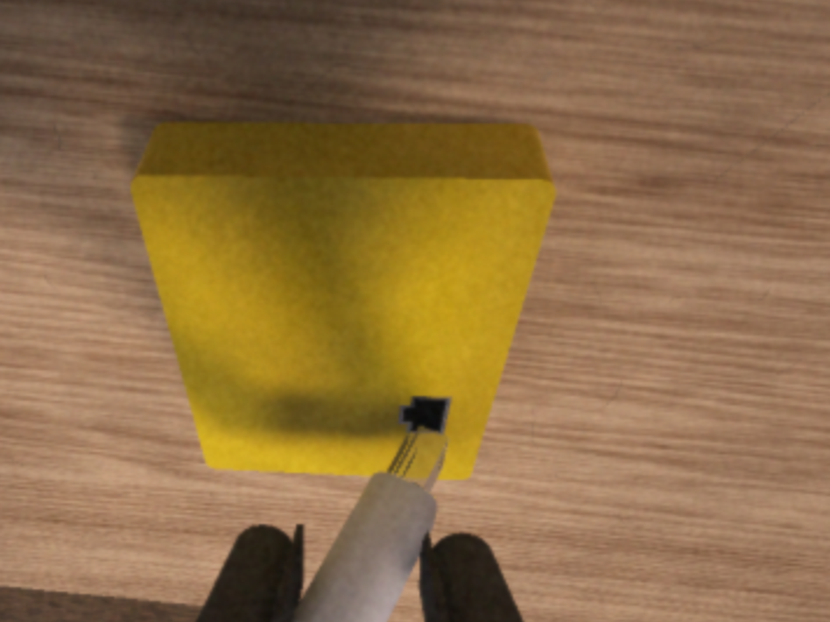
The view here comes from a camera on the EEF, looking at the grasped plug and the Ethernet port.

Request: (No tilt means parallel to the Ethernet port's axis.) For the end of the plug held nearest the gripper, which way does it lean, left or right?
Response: left

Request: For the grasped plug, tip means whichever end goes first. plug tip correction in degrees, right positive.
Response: -25

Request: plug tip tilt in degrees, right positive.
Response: 25
